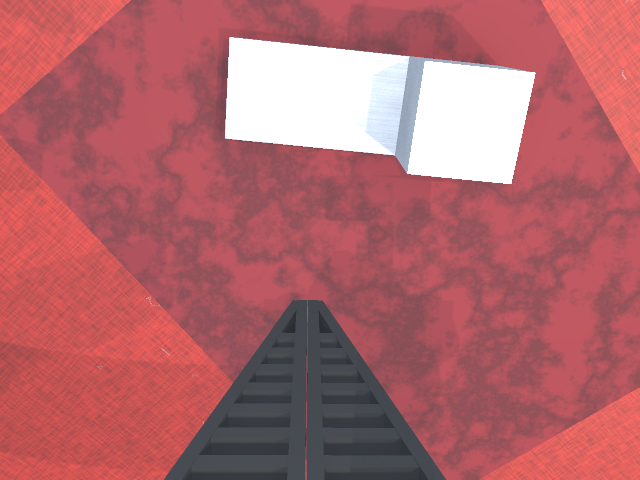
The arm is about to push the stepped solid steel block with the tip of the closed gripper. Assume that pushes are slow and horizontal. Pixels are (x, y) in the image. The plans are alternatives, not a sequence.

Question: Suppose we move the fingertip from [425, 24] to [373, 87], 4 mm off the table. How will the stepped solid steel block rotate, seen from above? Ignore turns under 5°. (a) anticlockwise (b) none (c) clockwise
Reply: a

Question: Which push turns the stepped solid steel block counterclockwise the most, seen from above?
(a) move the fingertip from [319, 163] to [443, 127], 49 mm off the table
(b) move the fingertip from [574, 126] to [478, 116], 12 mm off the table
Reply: (a)

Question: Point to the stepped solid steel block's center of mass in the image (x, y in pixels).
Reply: [417, 111]

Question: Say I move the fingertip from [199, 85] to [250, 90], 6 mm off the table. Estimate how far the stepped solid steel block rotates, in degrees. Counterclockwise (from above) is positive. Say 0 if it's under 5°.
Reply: 0
